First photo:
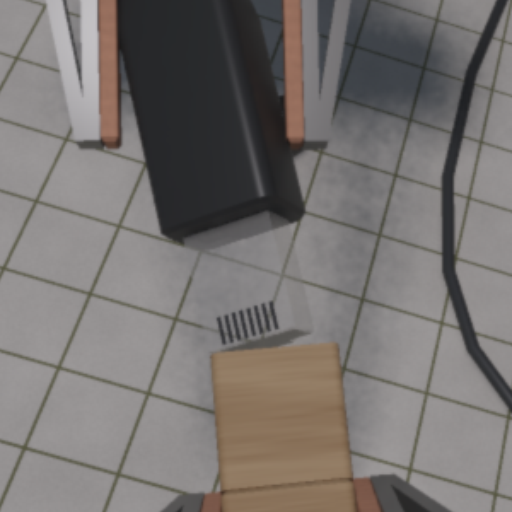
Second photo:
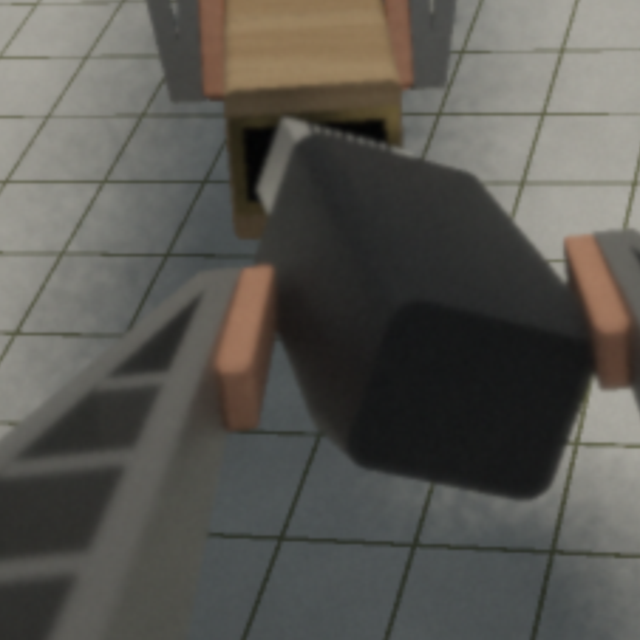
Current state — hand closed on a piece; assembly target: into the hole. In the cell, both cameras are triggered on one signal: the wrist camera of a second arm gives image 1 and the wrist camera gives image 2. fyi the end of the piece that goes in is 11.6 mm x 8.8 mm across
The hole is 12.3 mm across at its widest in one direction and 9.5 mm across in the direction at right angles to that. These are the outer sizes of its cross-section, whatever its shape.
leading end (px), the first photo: [262, 343]
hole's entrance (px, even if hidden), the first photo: [276, 365]
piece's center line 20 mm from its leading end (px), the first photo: [227, 189]
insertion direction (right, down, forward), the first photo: [0.11, 0.95, -0.29]
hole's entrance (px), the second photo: [316, 160]
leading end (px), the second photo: [334, 170]
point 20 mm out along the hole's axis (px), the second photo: [327, 274]
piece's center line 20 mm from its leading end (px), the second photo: [381, 248]
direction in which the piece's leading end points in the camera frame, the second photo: [-0.29, -0.24, 0.93]
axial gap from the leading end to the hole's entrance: 2.9 mm
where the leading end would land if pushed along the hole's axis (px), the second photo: [333, 155]
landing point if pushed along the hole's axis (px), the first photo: [264, 365]

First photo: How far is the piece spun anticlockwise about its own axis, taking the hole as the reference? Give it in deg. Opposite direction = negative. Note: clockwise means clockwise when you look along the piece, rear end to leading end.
-23

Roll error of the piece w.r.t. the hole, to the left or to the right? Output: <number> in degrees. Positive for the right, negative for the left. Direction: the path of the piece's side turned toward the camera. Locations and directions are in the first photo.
-23

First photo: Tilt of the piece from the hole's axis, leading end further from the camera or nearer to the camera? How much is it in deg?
8 deg further

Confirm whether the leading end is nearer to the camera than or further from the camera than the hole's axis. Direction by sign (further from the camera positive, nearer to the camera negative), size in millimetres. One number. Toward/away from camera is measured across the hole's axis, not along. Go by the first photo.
-0.4

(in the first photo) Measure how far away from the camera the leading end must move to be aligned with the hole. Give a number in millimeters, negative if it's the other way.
0.4

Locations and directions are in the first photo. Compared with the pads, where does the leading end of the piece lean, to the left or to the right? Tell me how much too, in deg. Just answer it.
11 deg right

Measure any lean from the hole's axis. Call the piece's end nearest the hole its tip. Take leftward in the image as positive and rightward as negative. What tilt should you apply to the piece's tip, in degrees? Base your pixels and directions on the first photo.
8°
